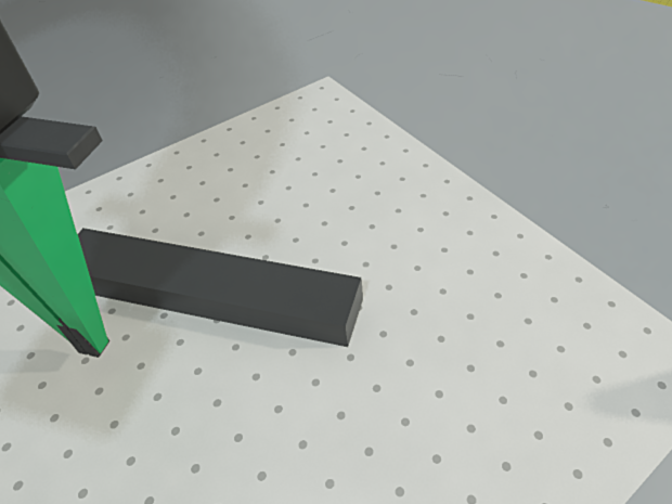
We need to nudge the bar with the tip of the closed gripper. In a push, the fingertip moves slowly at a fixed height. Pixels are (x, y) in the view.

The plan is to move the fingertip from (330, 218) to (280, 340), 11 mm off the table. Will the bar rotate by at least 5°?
Yes.
